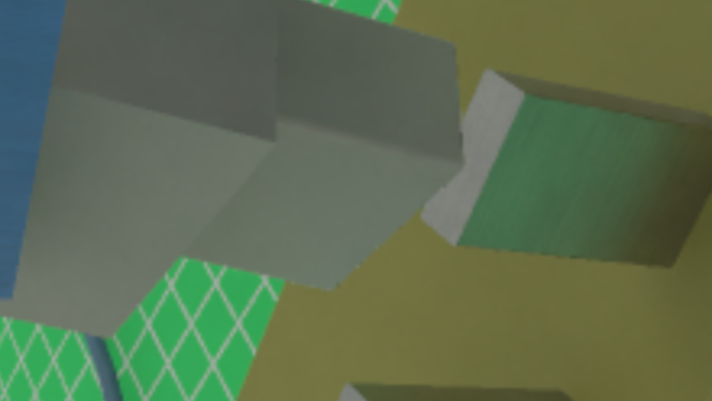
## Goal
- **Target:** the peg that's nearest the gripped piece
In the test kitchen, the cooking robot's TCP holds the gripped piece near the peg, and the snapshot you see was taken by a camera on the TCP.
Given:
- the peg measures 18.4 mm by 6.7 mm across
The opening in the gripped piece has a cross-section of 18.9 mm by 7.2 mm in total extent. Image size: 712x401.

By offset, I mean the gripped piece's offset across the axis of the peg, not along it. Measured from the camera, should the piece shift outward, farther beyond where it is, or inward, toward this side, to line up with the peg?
Outward
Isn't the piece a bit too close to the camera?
Yes
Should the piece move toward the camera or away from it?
away
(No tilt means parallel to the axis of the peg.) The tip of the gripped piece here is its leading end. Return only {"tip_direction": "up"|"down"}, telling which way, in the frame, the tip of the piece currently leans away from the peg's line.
{"tip_direction": "down"}
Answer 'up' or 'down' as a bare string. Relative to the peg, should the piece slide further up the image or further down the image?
up
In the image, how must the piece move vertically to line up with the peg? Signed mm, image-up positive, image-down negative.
+2.7 mm
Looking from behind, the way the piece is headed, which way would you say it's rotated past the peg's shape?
Clockwise.
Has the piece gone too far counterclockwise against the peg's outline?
No
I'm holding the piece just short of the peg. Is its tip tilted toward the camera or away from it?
Toward the camera.
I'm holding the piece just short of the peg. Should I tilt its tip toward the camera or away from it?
Away from the camera.
